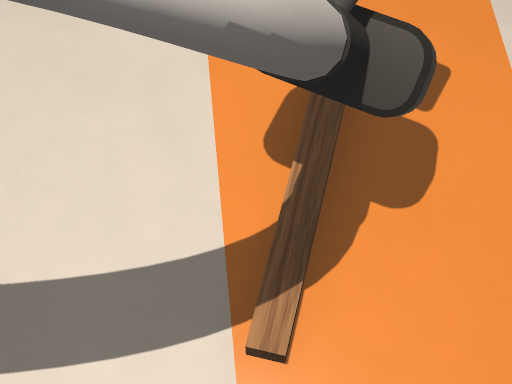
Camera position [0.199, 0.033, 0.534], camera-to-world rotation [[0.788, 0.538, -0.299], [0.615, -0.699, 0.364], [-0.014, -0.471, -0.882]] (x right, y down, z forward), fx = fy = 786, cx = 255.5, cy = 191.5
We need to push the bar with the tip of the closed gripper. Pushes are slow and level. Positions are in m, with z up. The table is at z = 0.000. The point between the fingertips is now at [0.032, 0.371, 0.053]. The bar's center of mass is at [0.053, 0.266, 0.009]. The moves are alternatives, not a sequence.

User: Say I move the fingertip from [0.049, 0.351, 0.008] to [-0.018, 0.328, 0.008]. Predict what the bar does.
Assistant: It slides, and turns counterclockwise by about 25° (seen from above).

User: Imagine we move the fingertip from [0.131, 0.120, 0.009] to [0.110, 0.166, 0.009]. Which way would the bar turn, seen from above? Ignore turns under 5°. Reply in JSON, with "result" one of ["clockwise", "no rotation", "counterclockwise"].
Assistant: {"result": "no rotation"}

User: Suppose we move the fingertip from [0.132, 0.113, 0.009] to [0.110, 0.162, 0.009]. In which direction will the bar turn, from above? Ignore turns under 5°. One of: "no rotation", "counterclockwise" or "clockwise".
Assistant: no rotation

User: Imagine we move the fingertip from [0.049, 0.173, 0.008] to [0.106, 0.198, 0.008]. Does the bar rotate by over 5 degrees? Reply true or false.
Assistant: true

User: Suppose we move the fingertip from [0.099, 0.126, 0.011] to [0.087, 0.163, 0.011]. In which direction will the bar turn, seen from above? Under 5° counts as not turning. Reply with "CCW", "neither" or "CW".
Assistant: neither
